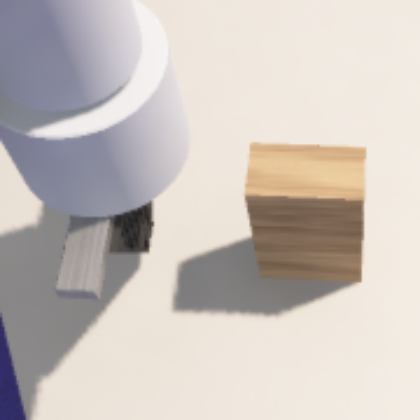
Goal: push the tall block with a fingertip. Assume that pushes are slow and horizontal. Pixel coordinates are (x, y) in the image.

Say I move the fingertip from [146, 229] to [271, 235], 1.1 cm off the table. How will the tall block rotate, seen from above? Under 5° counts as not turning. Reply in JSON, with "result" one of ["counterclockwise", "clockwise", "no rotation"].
{"result": "no rotation"}
